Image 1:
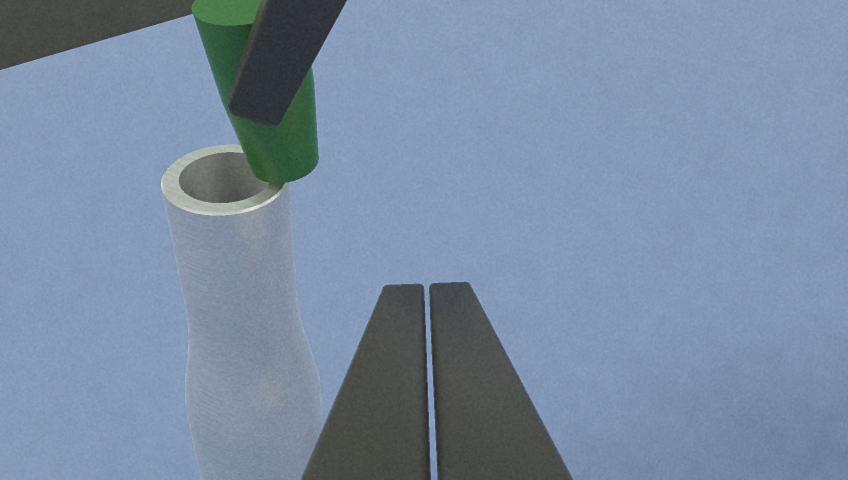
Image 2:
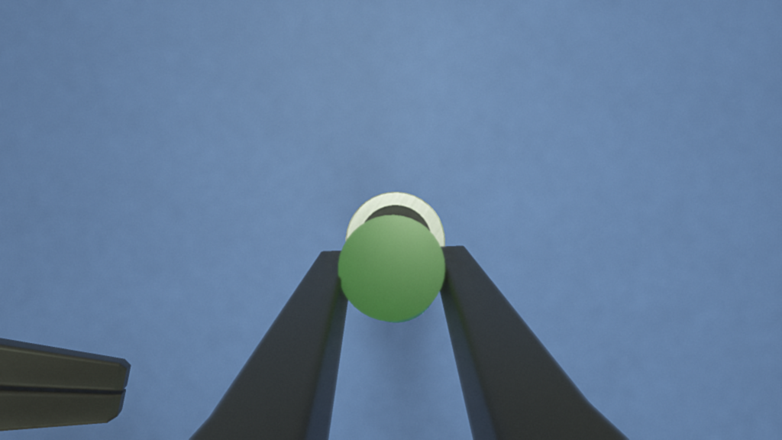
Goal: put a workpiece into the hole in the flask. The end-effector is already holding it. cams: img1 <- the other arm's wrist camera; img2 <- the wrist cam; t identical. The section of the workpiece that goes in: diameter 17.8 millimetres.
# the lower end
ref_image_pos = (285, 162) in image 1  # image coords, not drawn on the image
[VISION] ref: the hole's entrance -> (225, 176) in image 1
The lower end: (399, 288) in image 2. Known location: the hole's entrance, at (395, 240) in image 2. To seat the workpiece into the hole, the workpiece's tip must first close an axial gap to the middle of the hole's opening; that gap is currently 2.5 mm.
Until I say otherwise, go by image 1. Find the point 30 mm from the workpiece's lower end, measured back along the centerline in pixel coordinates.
(252, 26)
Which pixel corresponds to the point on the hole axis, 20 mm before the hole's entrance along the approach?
(214, 87)
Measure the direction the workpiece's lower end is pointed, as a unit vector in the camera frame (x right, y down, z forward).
[0.06, 0.73, 0.68]
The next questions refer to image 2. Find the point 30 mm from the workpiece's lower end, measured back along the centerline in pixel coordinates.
(392, 271)
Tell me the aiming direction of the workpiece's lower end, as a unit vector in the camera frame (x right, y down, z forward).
[0.06, 0.25, 0.97]
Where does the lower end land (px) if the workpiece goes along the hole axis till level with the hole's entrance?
(399, 288)
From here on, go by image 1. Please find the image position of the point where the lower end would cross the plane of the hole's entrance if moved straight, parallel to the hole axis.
(285, 172)
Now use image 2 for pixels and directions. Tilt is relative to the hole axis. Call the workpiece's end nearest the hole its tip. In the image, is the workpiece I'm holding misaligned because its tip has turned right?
Yes
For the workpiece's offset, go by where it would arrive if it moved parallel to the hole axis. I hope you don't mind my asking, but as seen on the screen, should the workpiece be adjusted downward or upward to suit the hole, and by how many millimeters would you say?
Upward, 12 mm
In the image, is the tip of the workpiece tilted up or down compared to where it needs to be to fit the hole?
down
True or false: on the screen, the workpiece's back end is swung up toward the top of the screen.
True
